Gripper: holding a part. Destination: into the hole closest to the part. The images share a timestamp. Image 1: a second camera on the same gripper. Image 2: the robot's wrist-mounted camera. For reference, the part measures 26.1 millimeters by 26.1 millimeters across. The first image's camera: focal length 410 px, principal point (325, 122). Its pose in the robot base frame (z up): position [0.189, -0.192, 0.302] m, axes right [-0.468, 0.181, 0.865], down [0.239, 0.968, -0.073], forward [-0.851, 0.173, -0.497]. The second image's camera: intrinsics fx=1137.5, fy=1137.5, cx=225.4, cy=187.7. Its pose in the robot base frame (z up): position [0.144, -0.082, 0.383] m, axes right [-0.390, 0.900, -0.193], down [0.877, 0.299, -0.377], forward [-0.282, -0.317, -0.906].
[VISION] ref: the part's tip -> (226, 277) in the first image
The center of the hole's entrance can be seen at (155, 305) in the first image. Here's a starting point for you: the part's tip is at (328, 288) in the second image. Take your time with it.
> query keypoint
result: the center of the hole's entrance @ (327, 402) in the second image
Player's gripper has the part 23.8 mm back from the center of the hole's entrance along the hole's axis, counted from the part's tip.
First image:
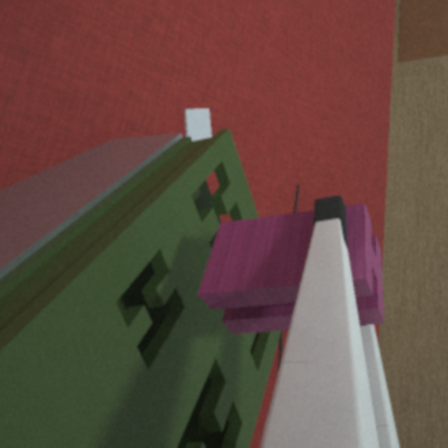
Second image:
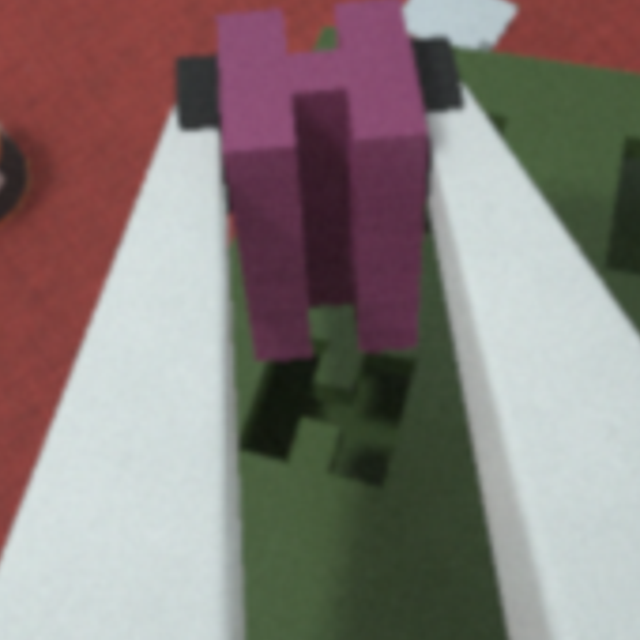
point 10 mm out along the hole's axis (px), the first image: (182, 302)
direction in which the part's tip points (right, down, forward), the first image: [-0.96, 0.18, 0.22]
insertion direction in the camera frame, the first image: [-0.96, 0.19, 0.18]
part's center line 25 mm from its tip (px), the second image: (323, 194)
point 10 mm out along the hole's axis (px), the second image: (326, 372)
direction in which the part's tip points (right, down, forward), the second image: [0.10, 0.64, 0.76]
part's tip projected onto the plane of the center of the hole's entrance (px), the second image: (330, 365)
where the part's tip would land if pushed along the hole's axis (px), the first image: (164, 285)
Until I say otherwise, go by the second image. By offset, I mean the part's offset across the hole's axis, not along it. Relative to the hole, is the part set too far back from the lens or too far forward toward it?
Too far back from the lens, 7.8 mm.
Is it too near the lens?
No
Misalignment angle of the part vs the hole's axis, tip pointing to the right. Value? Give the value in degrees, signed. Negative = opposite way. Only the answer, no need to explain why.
1
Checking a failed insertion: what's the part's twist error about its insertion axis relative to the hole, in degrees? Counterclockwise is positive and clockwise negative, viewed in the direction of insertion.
21°
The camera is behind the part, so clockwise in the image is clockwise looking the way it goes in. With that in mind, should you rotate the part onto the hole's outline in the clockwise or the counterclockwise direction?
Rotate it in the clockwise direction.
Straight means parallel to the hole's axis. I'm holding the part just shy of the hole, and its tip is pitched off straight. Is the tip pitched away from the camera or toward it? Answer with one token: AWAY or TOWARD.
AWAY
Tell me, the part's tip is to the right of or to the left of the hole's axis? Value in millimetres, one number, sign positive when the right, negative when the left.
0.8
